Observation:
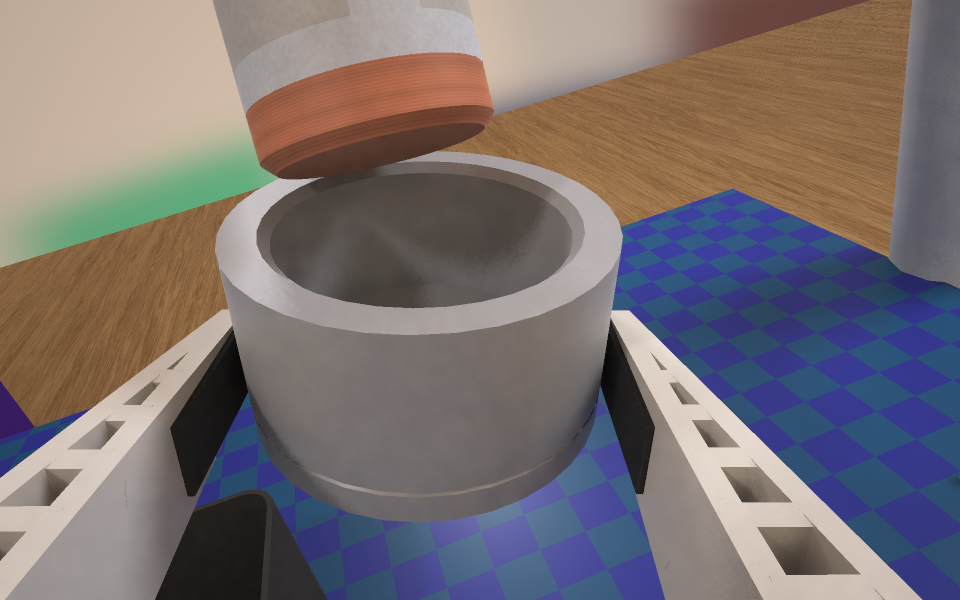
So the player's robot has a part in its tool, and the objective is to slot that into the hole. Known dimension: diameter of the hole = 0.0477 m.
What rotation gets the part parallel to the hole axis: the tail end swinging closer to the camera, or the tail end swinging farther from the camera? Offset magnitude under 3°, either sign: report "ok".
closer
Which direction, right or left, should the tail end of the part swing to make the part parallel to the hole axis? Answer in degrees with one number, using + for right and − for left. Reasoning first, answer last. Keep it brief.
Leading end at (383, 153)
20 mm back along its center line: (350, 26)
If it were straight, that would be at (373, 18)
The difference has a component of 27.4 px left
At about 6.75 px/mm, that's 27.4 / 6.75 = 4.1 mm
Its tail end leans asin(4.1 / 20) = 12° that way, so its leading end points right
=> +12
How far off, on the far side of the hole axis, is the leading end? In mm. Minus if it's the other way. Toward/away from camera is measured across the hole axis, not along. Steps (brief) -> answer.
Leading end at (383, 153), hole at (423, 219)
Gap along the axis ≈ 8.5 mm
Pushed straight in, it lands at (386, 201)
Its miss has a component of 18.8 px farther from the camera
Scale that way ≈ 2.6 px/mm
Offset = 18.8 / 2.6 = 7.2 mm
=> +7.2
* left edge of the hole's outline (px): (269, 224)
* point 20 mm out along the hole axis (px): (419, 91)
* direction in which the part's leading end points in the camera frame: [0.24, 0.96, 0.12]
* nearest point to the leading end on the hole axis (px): (421, 168)
